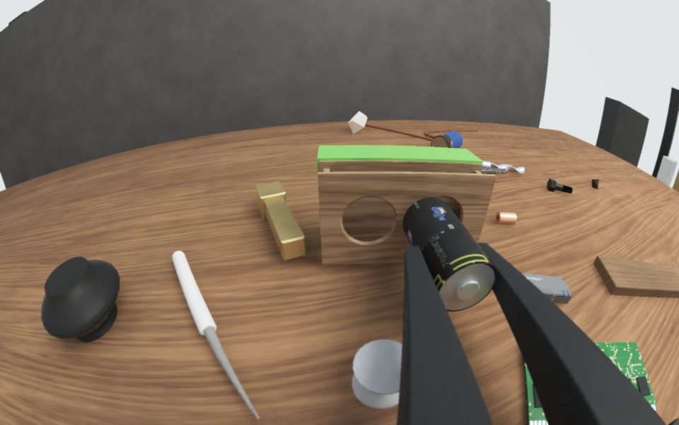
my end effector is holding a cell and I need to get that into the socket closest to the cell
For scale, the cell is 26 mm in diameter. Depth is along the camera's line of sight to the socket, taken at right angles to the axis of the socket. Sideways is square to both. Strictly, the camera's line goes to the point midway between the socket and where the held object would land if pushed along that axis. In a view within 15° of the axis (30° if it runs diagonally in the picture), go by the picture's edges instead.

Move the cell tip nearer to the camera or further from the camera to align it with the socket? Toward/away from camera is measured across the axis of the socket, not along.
Further
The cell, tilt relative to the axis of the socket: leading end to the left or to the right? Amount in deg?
Left, 2°
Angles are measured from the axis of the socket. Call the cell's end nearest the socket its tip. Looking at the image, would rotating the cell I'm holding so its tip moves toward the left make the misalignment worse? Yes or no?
Yes
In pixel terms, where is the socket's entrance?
(438, 220)
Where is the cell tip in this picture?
(426, 219)
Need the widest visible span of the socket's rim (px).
51 px
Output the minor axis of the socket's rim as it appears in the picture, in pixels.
40 px
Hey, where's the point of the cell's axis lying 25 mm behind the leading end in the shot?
(444, 249)
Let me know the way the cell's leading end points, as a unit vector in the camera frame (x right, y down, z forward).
[-0.07, -0.49, 0.87]
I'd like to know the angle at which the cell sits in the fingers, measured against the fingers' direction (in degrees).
2°
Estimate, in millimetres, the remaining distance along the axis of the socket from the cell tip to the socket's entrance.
1.5 mm
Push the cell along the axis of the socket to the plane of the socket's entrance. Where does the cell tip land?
(425, 218)
